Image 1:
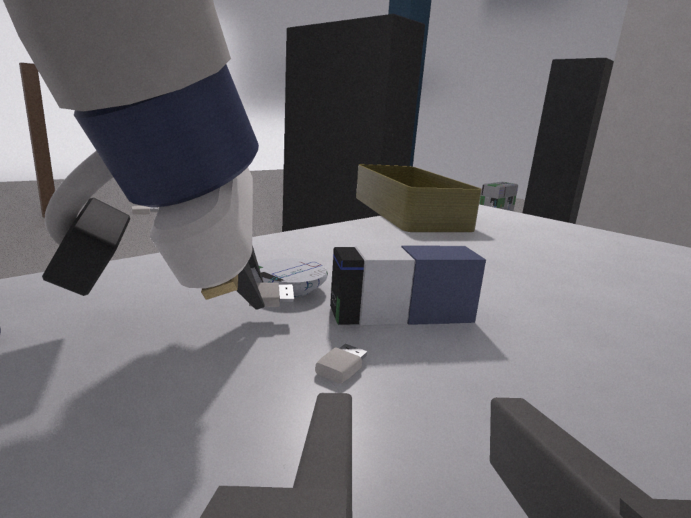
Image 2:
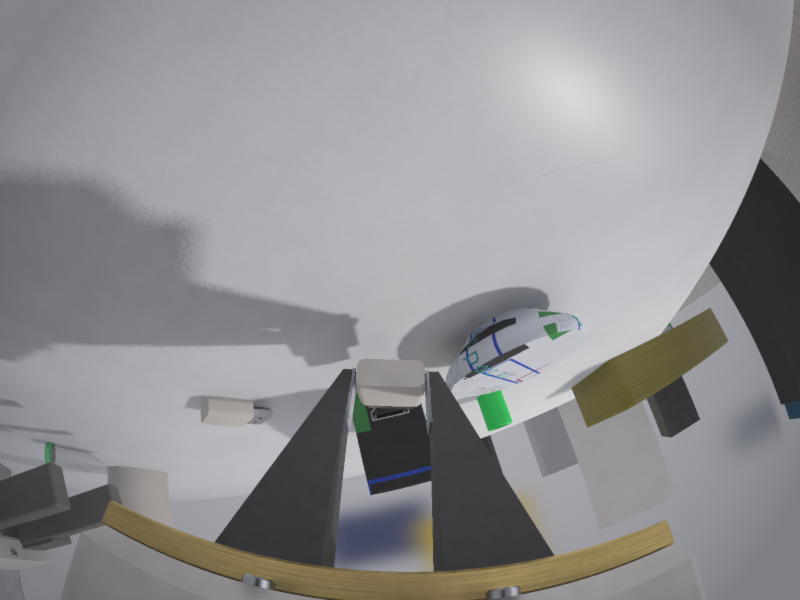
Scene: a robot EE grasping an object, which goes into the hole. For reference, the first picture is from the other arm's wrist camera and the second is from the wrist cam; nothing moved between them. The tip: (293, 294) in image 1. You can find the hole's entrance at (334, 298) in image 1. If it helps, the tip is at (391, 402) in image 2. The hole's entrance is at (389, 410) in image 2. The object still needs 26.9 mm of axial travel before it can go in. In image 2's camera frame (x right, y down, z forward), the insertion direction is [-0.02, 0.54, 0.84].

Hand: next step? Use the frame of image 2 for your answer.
Turn the object 15° counterclockwise, as seen from its back end. Shift the object 1.0 mm left and 3.6 mm up in the image. Then push it straight in.
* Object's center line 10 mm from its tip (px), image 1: (277, 294)
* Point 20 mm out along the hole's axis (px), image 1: (303, 299)
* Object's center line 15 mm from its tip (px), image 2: (390, 388)
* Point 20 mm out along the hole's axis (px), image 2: (388, 396)
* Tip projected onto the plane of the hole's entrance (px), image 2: (391, 419)
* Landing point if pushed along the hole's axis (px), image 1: (334, 293)
